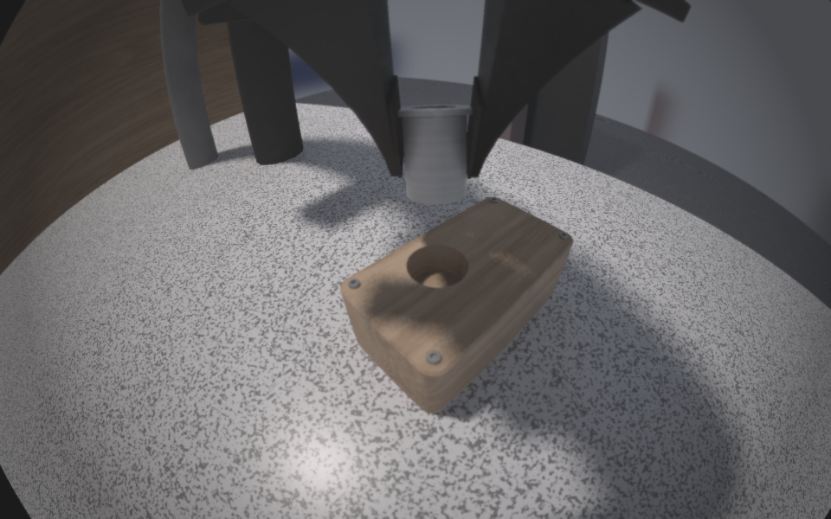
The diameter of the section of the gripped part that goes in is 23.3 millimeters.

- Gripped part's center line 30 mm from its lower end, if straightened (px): [437, 118]
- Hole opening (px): [437, 264]
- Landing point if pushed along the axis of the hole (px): [435, 233]
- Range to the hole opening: 11.2 cm
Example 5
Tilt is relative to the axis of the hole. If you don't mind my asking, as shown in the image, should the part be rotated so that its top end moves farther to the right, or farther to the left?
Its top end should move 3° farther to the right.
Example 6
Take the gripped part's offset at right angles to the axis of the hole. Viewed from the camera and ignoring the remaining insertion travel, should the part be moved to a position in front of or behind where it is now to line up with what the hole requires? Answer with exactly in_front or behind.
in_front
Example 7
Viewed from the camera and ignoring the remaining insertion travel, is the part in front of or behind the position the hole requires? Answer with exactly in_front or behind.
behind
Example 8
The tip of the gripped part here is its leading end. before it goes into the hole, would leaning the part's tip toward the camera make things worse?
yes
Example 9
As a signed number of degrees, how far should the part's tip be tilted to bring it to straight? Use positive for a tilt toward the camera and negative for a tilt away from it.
-9°
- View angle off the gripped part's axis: 70°
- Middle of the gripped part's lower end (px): [436, 193]
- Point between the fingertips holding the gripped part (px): [434, 162]
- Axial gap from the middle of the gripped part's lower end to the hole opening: 19.8 mm
